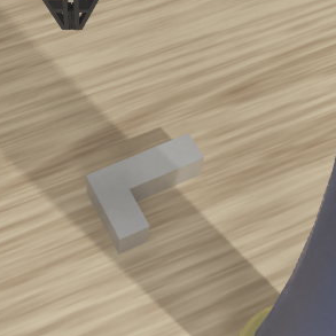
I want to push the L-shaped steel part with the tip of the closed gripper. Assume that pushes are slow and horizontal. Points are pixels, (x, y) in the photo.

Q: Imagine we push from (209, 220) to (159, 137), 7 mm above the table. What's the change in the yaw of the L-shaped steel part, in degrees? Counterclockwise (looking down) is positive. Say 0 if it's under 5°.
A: 48
